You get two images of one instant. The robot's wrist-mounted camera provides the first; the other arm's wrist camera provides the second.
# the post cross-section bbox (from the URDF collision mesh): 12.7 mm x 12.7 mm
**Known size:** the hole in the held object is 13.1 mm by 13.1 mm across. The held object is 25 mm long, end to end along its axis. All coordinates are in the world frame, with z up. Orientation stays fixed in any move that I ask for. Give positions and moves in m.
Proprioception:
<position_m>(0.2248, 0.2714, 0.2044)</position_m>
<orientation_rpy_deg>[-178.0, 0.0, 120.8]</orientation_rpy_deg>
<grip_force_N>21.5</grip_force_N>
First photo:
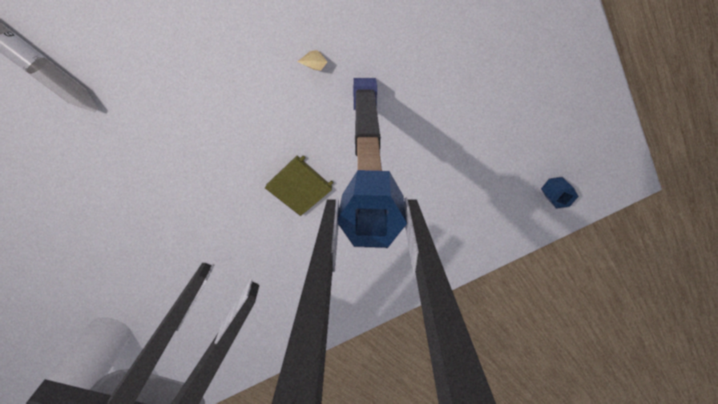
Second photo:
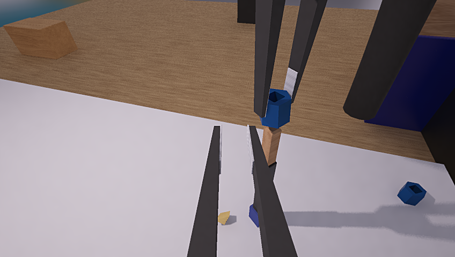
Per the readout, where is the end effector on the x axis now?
0.2248 m
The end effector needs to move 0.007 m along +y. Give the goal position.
(0.2248, 0.2784, 0.2044)
